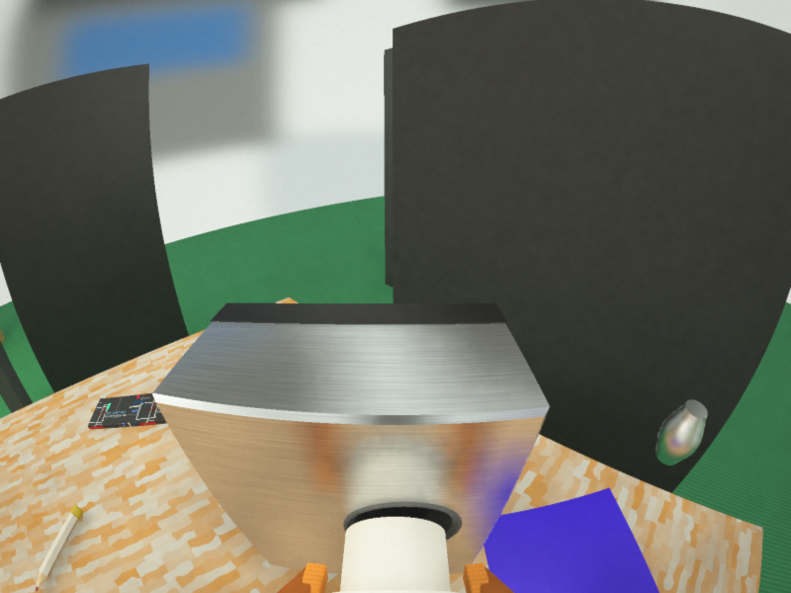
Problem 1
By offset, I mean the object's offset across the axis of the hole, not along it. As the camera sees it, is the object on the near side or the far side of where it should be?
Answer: the far side
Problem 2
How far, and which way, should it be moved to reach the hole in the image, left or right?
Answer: 2.8 mm right
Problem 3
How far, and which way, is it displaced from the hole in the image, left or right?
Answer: 2.8 mm left
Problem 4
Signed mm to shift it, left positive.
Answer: -2.8 mm
